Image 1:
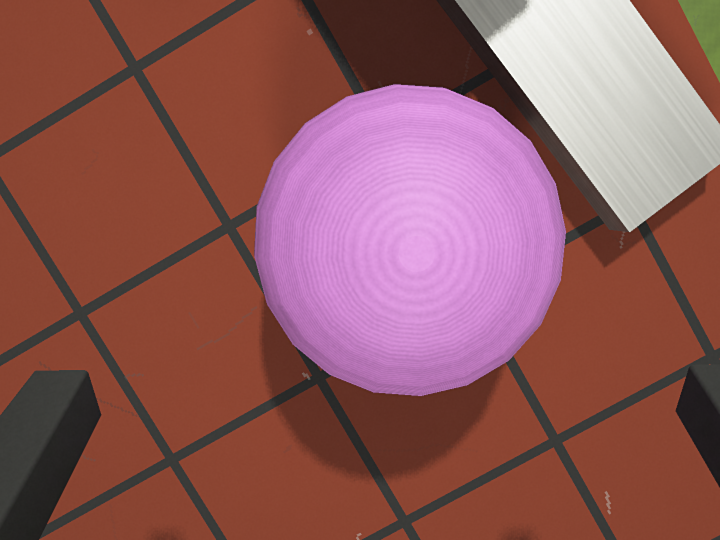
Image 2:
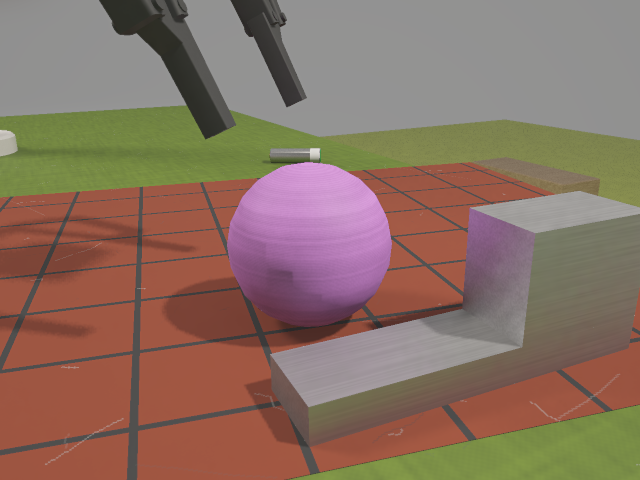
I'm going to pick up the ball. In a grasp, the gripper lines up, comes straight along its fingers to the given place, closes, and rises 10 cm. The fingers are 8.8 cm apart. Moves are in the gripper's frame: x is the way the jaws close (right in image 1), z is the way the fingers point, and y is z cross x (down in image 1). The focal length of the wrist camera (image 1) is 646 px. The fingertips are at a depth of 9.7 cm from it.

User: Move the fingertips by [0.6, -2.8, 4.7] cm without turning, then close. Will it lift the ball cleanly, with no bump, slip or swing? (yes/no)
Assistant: no

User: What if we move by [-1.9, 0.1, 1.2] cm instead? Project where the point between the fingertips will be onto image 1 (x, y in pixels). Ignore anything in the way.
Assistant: [268, 348]

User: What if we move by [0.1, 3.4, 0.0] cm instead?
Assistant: [390, 537]

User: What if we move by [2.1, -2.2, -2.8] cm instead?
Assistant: [619, 416]
